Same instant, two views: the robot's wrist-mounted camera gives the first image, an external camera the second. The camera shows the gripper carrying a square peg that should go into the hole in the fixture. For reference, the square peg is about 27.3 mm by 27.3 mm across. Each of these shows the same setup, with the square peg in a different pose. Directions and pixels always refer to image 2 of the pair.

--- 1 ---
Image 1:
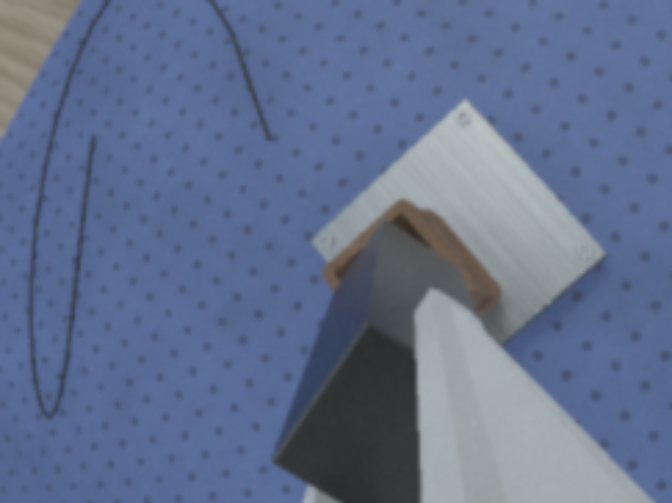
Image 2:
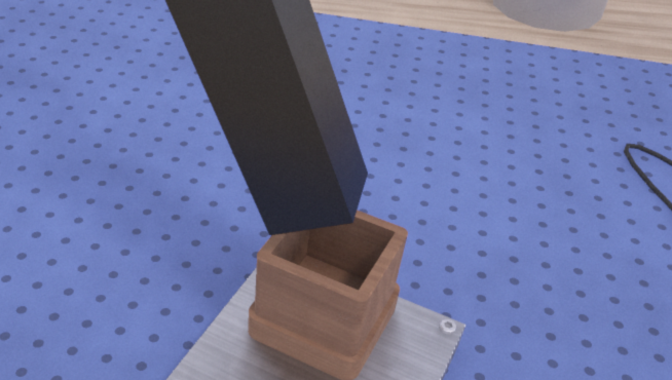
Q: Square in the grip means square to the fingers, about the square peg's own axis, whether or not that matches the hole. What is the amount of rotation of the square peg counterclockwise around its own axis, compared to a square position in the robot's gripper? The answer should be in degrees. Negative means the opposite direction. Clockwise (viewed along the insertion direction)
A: 0.0
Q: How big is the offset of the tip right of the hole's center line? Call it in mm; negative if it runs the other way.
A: -6
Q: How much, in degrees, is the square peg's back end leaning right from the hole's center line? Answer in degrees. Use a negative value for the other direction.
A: -24.5
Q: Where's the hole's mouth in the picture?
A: (334, 242)

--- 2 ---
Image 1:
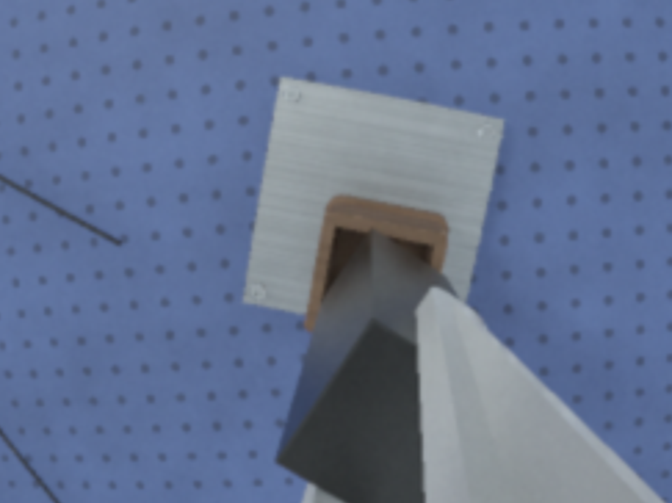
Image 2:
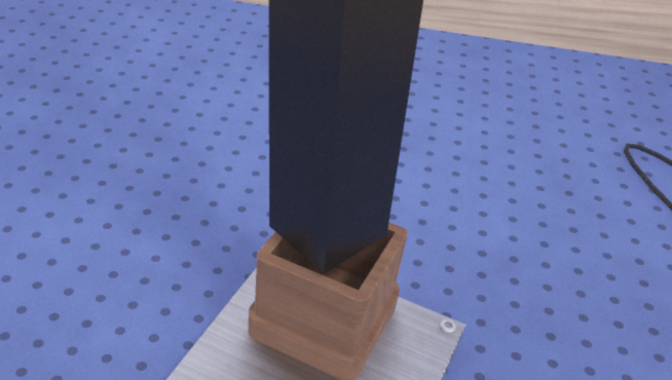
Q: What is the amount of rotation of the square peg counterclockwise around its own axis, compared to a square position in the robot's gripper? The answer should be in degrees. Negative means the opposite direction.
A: 0.0
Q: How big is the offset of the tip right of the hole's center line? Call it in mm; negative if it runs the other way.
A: -3
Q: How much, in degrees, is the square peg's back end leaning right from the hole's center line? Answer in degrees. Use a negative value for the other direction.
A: -2.5
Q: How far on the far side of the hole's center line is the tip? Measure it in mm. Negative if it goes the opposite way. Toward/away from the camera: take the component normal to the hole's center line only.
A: +1
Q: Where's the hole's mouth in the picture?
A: (334, 242)

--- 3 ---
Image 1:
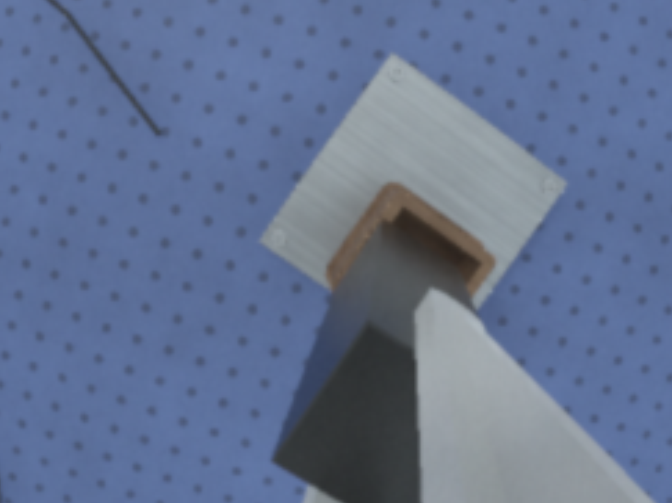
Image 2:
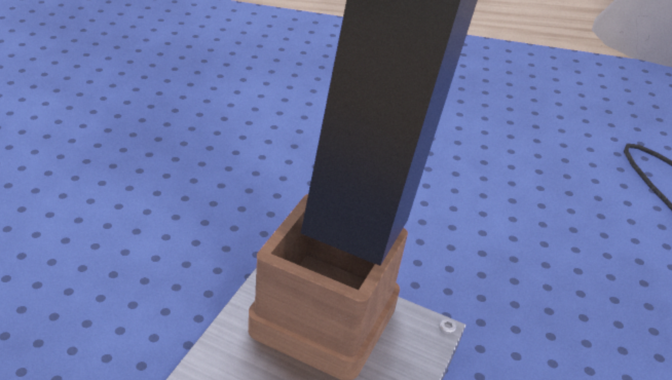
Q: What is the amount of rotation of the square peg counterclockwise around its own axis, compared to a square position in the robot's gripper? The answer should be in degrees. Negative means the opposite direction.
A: -0.1
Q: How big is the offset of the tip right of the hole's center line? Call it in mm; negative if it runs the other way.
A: +6
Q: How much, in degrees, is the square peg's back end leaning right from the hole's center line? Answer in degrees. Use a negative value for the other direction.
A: +3.8
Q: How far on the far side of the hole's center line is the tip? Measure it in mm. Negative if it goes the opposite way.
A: +2
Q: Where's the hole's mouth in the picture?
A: (334, 242)

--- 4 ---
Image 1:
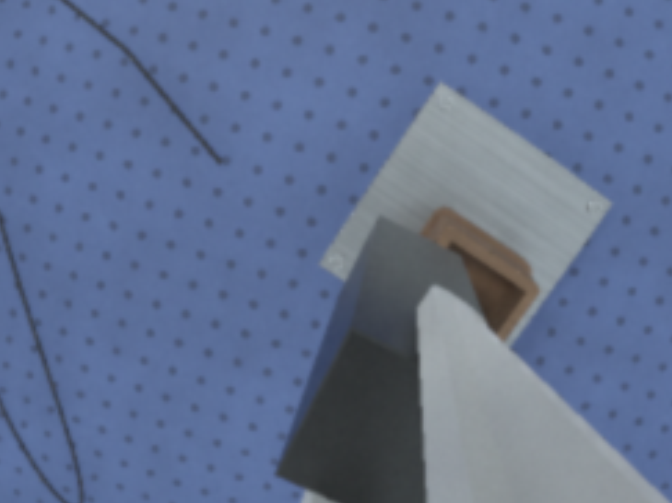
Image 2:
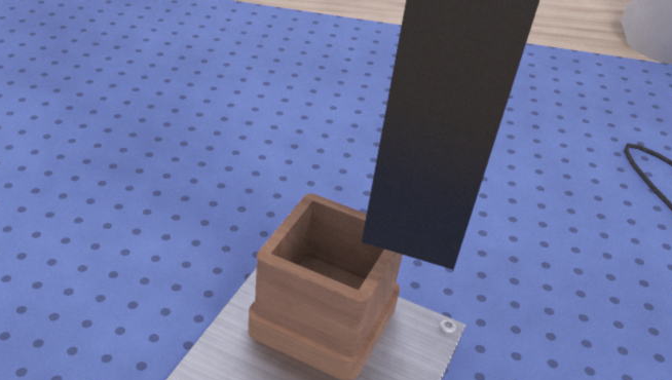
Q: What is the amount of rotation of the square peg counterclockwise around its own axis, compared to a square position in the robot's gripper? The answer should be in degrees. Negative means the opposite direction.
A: +6.7
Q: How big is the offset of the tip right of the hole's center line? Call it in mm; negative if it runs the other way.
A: +25
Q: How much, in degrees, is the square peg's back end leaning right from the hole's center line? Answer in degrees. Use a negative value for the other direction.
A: 0.0
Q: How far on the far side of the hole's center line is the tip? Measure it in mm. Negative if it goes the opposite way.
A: -7
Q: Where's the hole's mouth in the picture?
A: (334, 242)
